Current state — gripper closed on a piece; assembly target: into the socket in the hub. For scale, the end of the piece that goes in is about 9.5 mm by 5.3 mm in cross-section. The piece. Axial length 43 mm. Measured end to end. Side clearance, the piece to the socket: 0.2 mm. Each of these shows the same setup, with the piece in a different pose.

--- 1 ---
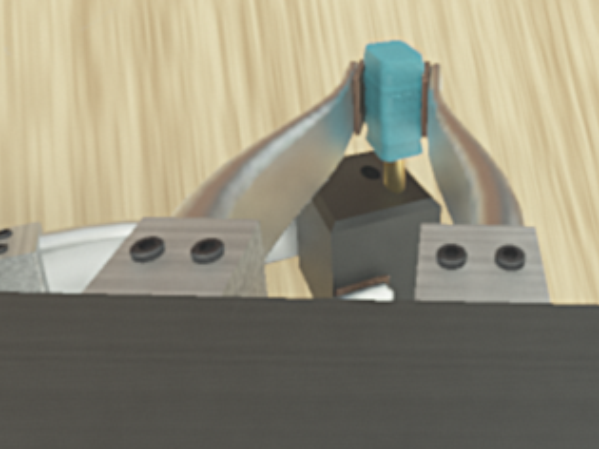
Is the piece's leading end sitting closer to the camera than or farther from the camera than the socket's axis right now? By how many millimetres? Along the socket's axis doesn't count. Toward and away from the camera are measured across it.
closer, 9.0 mm
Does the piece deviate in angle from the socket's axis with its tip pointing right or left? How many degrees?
0°
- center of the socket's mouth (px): x=370, y=172

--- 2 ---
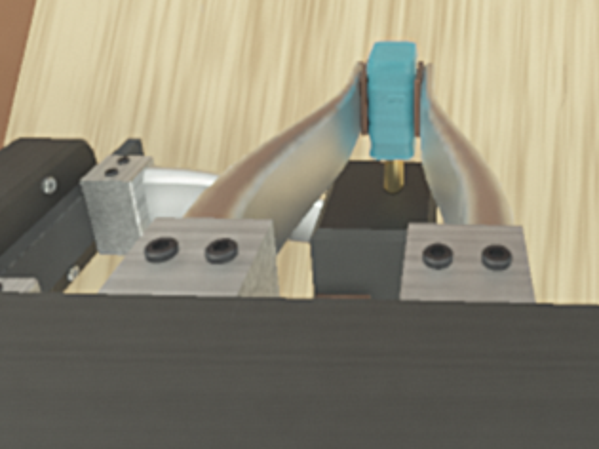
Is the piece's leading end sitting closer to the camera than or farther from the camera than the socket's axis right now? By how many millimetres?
0.0 mm
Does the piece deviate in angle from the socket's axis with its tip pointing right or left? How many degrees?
0°
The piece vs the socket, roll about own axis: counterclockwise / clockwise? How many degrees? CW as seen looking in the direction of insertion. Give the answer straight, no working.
0°
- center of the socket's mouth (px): x=394, y=185

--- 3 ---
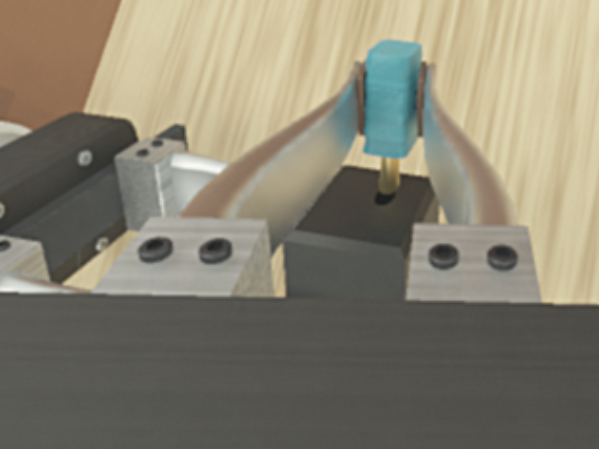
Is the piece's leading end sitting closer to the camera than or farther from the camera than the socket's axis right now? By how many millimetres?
farther, 4.7 mm
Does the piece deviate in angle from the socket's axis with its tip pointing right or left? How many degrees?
left, 2°
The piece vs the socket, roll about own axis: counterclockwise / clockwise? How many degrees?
0°
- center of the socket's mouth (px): x=385, y=196

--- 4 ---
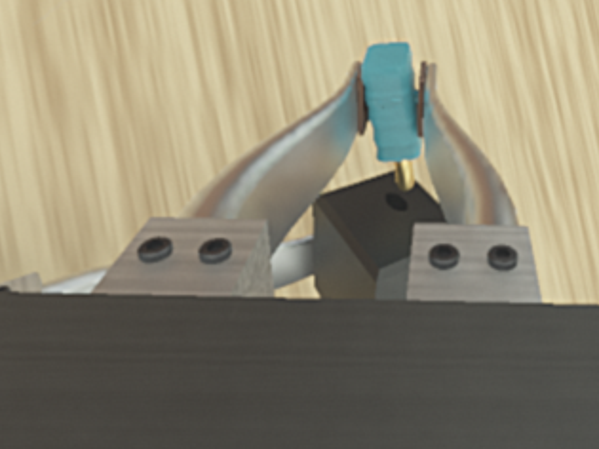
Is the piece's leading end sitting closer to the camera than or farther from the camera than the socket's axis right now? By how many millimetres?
farther, 1.8 mm
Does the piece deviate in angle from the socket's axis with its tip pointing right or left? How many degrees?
right, 10°
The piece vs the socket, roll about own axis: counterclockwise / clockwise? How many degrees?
clockwise, 36°
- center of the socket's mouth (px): x=396, y=201

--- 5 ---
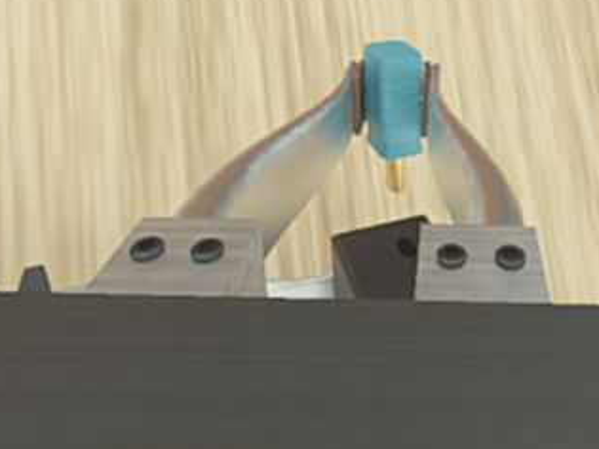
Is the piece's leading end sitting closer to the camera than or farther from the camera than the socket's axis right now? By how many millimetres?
farther, 1.0 mm
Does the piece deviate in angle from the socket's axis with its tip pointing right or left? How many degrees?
right, 1°
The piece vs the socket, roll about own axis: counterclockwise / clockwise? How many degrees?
counterclockwise, 3°
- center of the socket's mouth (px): x=406, y=247

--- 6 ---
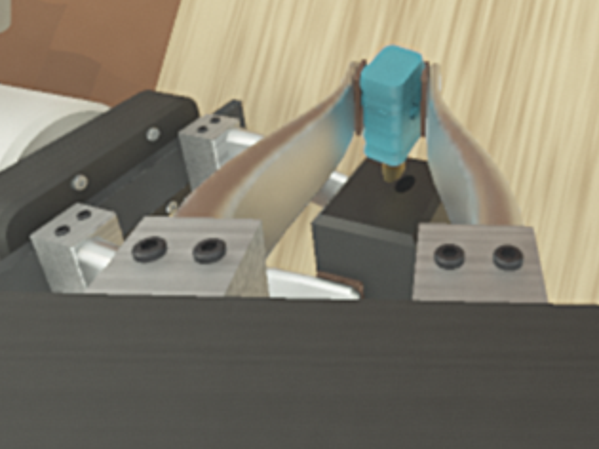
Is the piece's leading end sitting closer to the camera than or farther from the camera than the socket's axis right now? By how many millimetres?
farther, 1.1 mm
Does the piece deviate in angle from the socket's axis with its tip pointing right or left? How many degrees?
left, 1°
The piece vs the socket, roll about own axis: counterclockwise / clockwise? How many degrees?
clockwise, 5°
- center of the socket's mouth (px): x=405, y=183

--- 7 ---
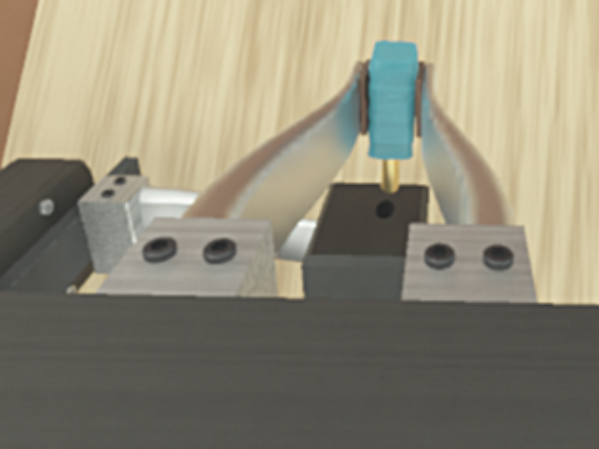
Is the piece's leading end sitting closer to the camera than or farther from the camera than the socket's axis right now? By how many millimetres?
closer, 0.2 mm
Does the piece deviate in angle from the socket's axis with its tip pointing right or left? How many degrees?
left, 2°
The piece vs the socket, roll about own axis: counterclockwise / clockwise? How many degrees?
counterclockwise, 3°
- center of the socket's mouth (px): x=385, y=209

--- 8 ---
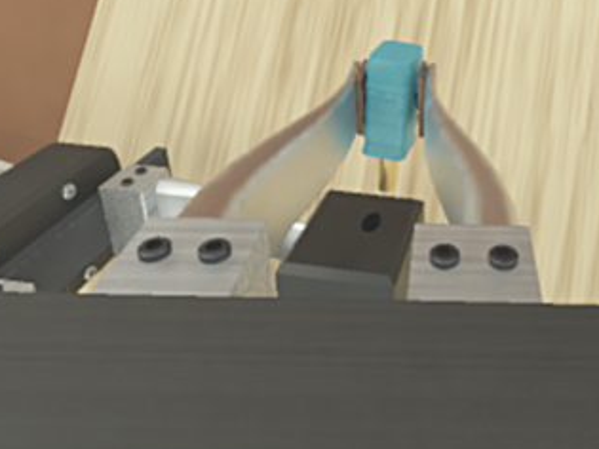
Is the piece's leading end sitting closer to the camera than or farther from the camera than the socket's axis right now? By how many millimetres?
farther, 4.0 mm
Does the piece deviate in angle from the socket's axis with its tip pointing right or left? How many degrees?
left, 4°
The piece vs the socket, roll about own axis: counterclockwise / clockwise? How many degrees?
clockwise, 3°
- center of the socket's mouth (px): x=371, y=222
